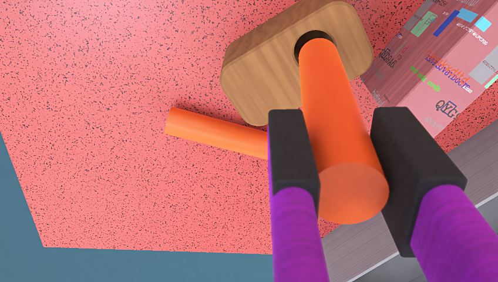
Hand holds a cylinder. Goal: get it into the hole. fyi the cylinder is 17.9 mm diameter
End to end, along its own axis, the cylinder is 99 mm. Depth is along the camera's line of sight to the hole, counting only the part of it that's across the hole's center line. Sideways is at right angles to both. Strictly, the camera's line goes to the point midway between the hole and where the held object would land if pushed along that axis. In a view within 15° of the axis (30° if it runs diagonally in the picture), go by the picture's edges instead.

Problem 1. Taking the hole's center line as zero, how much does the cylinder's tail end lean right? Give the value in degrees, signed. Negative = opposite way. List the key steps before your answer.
Tip at (318, 57)
50 mm back along its center line: (328, 103)
If it were straight, that would be at (340, 104)
The difference has a component of 10.5 px left
At about 3.01 px/mm, that's 10.5 / 3.01 = 3.5 mm
Its tail end leans asin(3.5 / 50) = 4° that way, so its tip points right
So: -4
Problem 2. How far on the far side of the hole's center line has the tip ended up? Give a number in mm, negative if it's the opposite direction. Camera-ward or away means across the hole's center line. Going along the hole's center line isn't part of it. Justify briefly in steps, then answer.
Tip at (318, 57), hole at (314, 51)
Gap along the axis ≈ 11.3 mm
Pushed straight in, it lands at (314, 50)
Its miss has a component of 0.7 px to the near side
Scale that way ≈ 1.96 px/mm
Offset = 0.7 / 1.96 = 0.4 mm
So: -0.4
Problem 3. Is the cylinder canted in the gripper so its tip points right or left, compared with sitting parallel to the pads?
right
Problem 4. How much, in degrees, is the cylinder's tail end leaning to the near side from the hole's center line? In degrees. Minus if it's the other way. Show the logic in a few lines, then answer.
Tip at (318, 57)
50 mm back along its center line: (328, 103)
If it were straight, that would be at (340, 104)
The difference has a component of 5.2 px to the near side
At about 2.58 px/mm, that's 5.2 / 2.58 = 2.0 mm
Its tail end leans asin(2.0 / 50) = 2° that way, so its tip points to the far side
So: 2
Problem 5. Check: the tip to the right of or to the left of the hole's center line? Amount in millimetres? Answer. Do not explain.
right, 0.4 mm
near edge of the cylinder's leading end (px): (310, 40)
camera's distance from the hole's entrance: 18.5 cm
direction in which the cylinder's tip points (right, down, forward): [0.09, -0.51, 0.85]
